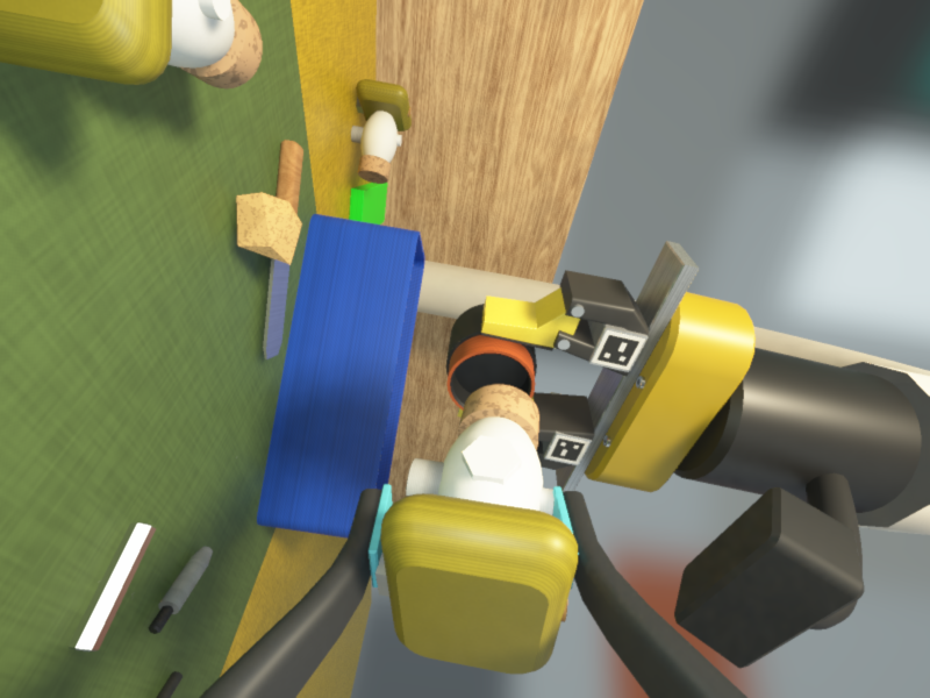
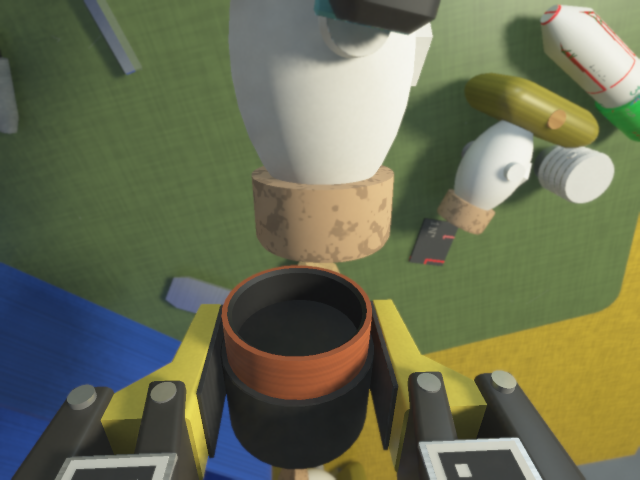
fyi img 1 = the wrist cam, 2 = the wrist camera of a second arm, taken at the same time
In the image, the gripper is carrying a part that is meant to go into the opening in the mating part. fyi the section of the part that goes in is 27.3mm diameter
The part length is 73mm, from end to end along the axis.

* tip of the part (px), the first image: (501, 412)
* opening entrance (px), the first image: (490, 386)
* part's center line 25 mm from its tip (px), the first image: (493, 465)
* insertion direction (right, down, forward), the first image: [0.06, -0.57, 0.82]
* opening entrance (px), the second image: (297, 305)
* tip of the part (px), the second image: (322, 235)
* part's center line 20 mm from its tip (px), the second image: (322, 136)
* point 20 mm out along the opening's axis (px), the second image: (296, 230)
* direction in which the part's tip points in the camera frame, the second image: [0.01, 0.92, 0.39]
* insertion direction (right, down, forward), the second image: [-0.01, 0.87, 0.49]
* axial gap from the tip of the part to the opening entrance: 20 mm
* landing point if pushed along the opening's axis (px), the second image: (320, 312)
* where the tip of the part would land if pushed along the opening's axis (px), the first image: (501, 377)

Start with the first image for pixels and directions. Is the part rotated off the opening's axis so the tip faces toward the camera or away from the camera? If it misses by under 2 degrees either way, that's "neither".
neither

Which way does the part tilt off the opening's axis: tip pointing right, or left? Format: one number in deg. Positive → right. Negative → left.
6.2

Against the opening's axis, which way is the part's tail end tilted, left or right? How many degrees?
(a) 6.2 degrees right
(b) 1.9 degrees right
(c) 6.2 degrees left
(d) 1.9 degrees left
c

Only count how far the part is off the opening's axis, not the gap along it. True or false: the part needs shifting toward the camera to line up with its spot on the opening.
False

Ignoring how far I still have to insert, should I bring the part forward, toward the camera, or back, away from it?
I should bring it back.

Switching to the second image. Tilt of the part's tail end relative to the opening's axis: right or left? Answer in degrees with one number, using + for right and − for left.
-1.4

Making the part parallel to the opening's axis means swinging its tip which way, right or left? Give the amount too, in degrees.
1.4 degrees left

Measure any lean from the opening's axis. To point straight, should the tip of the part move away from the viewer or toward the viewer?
away
